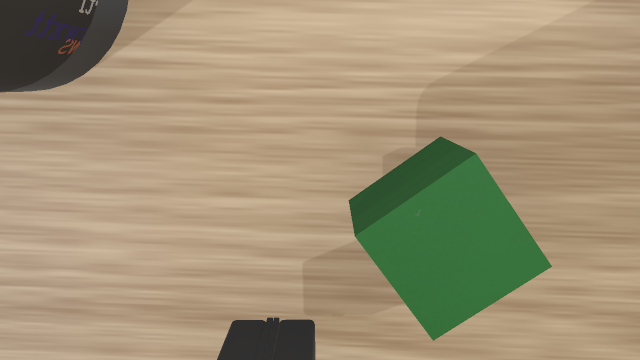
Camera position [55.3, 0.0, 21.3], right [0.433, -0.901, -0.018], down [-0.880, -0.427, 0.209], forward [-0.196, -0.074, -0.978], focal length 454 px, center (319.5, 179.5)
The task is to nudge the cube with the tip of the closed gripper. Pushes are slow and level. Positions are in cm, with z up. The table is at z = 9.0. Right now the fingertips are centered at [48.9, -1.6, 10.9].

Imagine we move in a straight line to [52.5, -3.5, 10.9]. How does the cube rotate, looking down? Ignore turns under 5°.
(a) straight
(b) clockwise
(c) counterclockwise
a

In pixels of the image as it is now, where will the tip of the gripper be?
[408, 257]
